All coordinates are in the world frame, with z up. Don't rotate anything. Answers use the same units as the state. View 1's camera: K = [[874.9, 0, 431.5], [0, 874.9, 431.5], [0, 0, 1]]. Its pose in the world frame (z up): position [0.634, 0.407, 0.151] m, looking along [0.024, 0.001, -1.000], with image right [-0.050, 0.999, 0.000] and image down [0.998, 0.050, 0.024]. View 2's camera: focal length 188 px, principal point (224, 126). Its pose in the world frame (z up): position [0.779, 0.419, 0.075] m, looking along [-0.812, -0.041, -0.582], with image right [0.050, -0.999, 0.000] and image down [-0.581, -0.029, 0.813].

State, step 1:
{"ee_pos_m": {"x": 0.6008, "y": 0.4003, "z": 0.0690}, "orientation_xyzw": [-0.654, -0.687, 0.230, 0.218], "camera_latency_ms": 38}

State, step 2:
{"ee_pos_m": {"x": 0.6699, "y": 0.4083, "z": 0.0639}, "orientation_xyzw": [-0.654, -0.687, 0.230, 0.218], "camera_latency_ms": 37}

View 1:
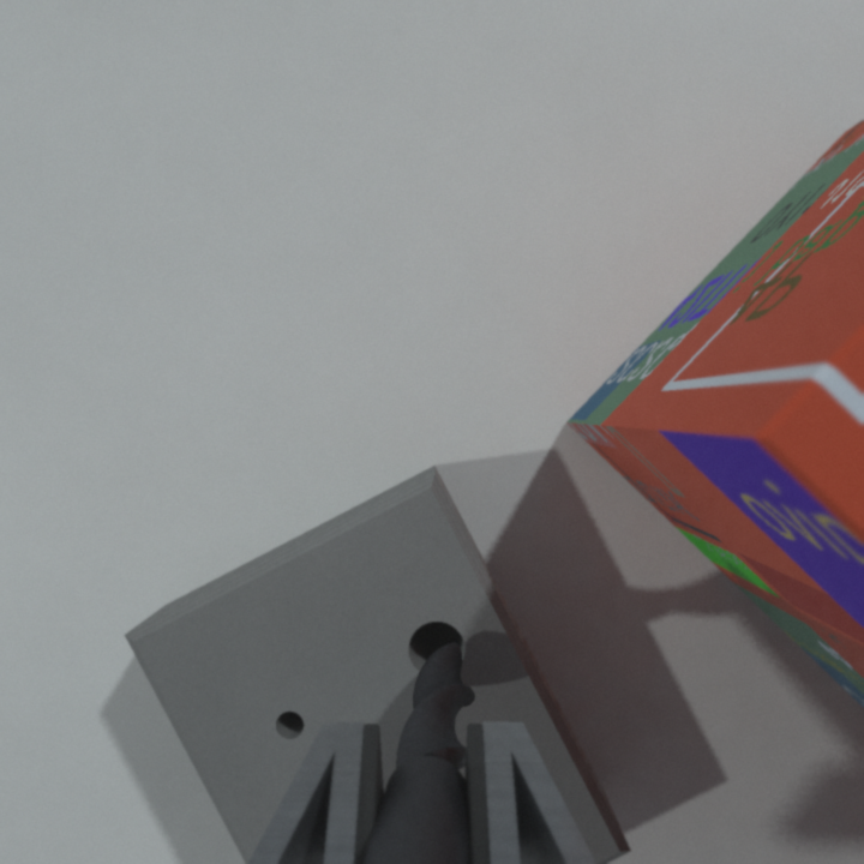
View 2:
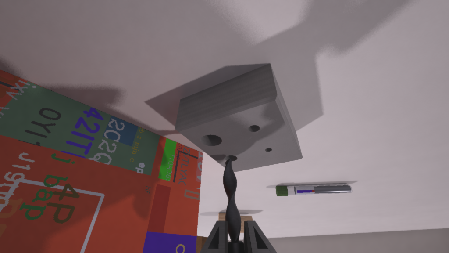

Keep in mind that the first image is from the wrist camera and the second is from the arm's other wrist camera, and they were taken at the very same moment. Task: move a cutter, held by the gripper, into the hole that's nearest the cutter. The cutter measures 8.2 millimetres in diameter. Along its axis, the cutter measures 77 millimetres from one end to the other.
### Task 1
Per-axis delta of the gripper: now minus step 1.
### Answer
{"x": 0.0691, "y": 0.0080, "z": -0.0051}
